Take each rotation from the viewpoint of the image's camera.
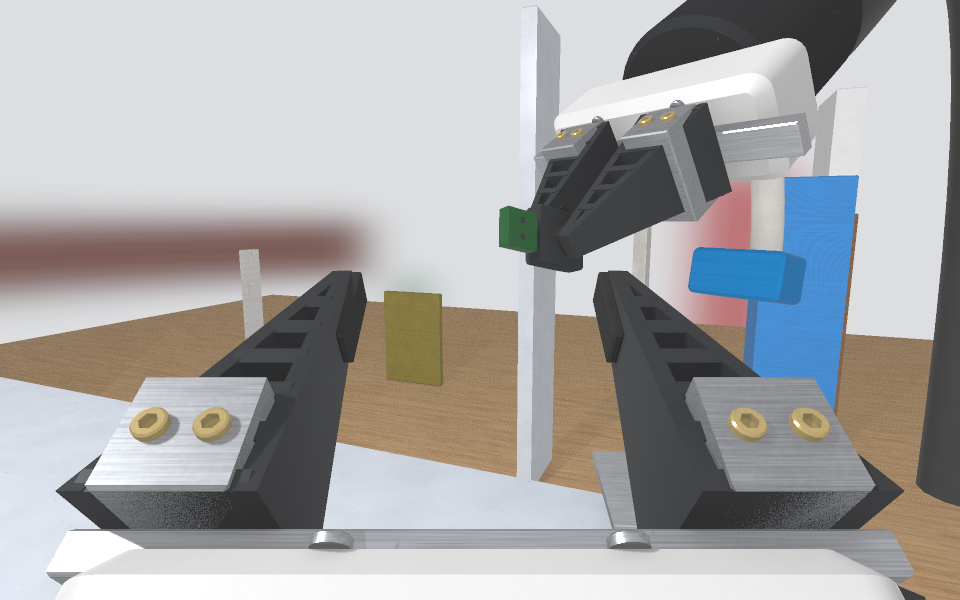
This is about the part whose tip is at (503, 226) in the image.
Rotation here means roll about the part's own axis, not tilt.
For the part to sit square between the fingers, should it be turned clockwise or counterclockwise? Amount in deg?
clockwise, 14 deg
